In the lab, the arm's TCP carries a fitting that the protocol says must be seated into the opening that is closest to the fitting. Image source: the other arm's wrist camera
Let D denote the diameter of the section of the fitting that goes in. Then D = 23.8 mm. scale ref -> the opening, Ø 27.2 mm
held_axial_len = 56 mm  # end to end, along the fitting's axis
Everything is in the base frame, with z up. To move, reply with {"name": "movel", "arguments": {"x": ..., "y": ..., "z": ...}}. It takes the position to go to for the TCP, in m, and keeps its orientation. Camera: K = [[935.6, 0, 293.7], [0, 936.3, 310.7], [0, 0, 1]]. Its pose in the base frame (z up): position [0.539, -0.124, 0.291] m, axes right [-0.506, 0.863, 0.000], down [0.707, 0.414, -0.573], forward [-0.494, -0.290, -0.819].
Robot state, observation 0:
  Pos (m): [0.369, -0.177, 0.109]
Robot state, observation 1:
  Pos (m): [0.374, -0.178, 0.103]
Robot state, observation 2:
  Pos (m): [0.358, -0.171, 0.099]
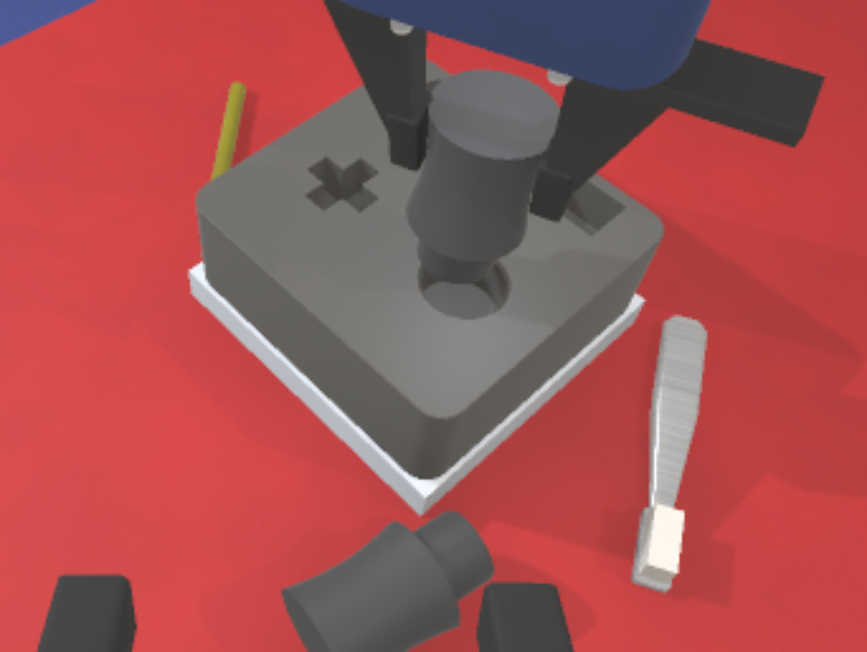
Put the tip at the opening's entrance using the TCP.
{"name": "movel", "arguments": {"x": 0.358, "y": -0.166, "z": 0.089}}
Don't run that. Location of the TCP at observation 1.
[0.374, -0.178, 0.103]
